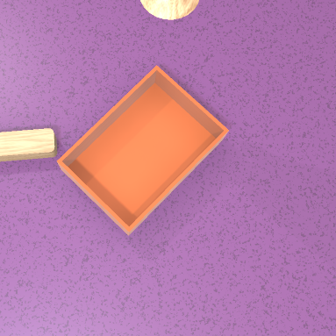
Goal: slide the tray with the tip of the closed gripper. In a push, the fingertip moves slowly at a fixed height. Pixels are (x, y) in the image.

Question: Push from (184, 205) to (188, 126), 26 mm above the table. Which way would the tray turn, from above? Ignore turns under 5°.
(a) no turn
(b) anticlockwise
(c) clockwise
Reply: b
